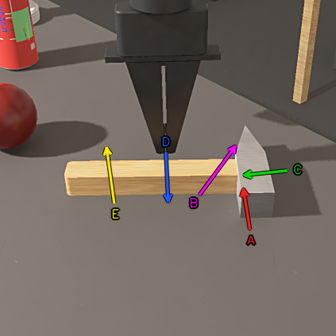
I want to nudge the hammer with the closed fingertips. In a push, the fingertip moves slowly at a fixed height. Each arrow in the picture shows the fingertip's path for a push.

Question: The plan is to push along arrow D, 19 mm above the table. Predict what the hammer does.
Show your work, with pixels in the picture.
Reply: The push goes from (165, 152) to (168, 201).
In the picture, it goes mostly down.
The center of mass is at (242, 175). Projected to the push's height, it's at (243, 171).
The push's line passes left of the center of mass.
Pushing down, left of the center of mass, turns it counterclockwise.
Answer: It slides, and turns counterclockwise by about 40° (seen from above).
